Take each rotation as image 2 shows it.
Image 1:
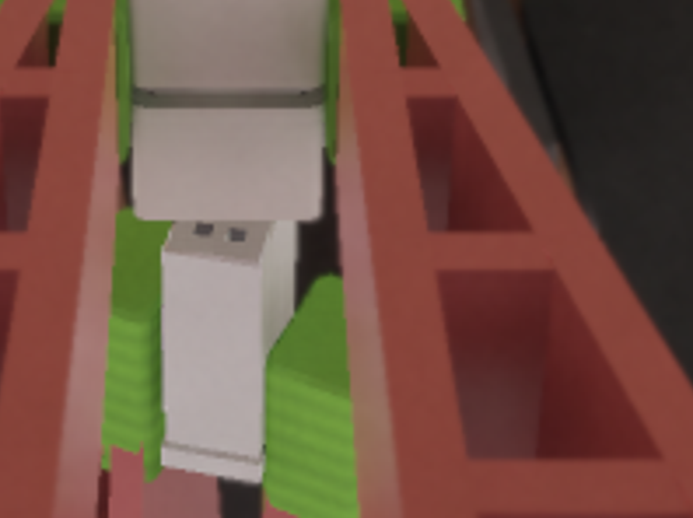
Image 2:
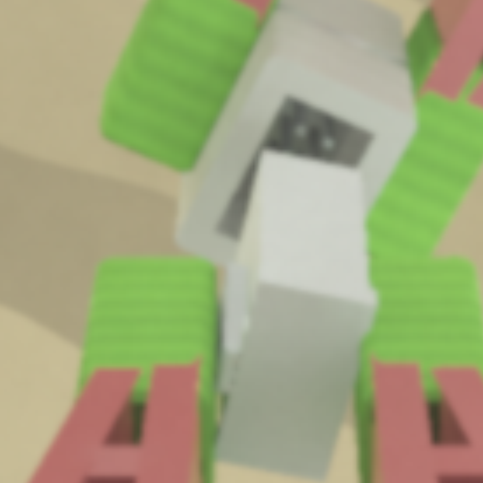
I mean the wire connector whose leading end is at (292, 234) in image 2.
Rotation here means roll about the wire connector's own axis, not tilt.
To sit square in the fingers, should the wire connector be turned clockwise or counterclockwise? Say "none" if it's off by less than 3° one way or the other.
Counterclockwise
